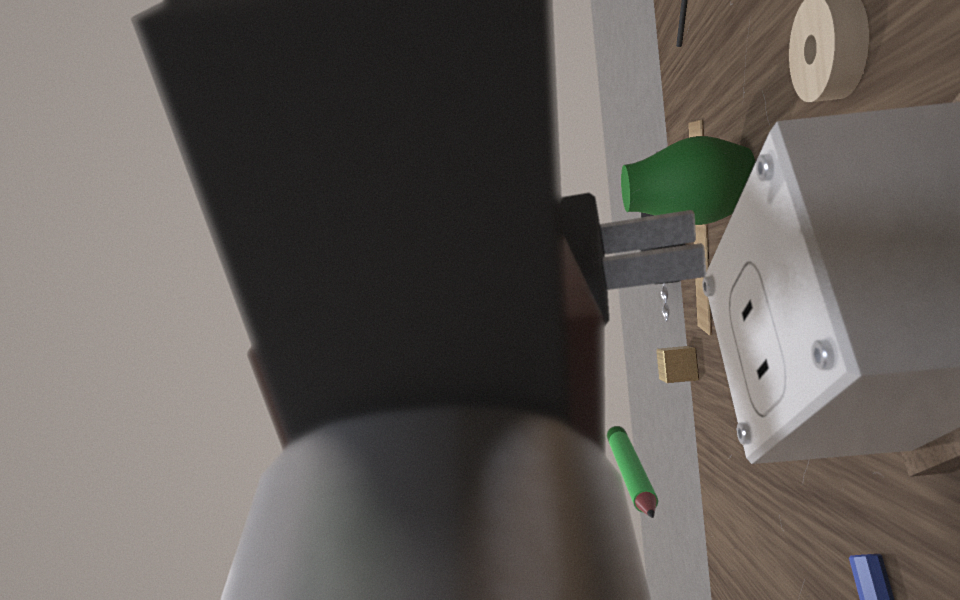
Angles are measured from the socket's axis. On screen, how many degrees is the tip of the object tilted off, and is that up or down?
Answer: 2°, up

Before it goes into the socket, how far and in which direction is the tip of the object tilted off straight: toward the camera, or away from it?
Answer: 10° toward the camera

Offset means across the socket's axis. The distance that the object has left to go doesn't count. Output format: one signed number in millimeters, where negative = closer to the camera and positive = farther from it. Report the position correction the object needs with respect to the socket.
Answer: 9.7

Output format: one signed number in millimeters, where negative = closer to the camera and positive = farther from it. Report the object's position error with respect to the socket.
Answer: -9.7

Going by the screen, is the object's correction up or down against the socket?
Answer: The correction is down on the screen.

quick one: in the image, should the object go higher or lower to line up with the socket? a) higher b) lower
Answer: b

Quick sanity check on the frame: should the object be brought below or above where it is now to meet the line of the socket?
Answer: Below
